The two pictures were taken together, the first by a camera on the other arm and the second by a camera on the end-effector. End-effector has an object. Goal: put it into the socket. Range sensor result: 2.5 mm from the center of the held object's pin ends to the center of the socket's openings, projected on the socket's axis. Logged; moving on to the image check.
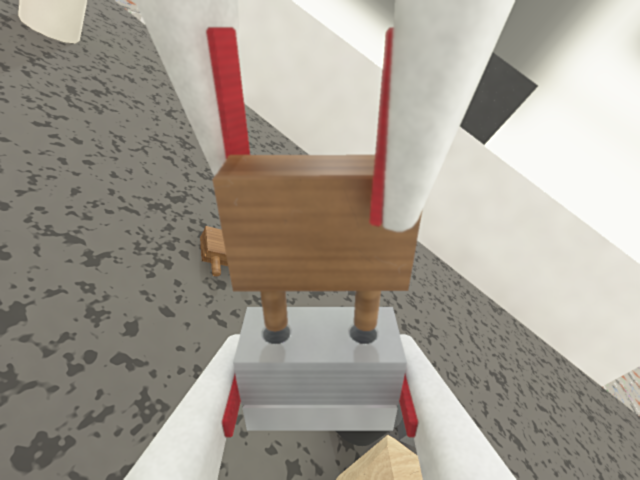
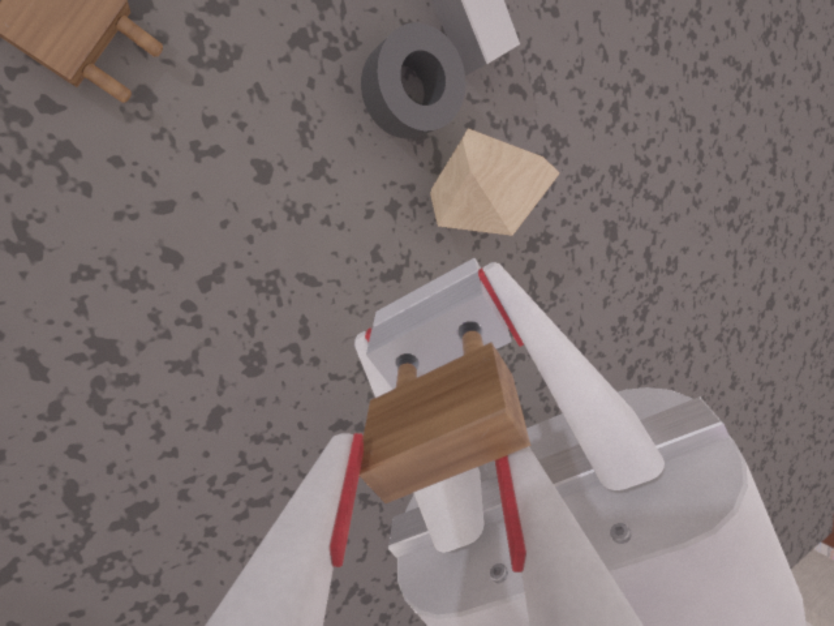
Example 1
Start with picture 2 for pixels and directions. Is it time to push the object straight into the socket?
Yes. It's lined up and straight, so push it straight in.

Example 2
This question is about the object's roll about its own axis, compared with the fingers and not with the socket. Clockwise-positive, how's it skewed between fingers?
-31°

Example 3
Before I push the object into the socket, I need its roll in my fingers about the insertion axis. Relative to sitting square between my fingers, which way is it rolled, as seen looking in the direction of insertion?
Counterclockwise
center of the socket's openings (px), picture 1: (319, 332)
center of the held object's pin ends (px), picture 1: (320, 324)
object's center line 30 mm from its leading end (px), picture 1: (320, 183)
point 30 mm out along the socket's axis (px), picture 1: (319, 197)
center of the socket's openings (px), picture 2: (437, 348)
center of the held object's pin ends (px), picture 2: (438, 354)
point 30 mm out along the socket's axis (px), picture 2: (439, 436)
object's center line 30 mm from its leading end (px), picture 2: (440, 448)
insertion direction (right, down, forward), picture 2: [0.03, -0.47, 0.88]
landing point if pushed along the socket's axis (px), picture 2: (438, 348)
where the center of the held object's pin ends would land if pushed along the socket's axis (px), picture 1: (320, 333)

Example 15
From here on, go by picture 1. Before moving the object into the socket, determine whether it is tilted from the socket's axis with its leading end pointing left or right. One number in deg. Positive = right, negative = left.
0

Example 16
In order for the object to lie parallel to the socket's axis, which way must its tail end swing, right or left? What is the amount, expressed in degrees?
0 degrees
